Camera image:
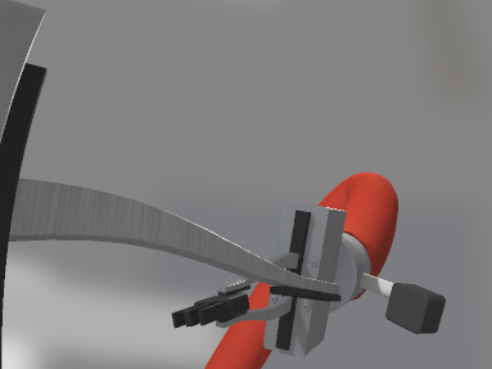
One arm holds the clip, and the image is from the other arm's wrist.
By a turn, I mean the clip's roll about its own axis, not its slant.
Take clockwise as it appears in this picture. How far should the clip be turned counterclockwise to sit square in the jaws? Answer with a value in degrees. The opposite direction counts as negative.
-18

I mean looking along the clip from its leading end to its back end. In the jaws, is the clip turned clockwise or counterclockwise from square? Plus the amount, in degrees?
18° counterclockwise

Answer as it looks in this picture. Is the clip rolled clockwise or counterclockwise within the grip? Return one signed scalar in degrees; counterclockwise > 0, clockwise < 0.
18
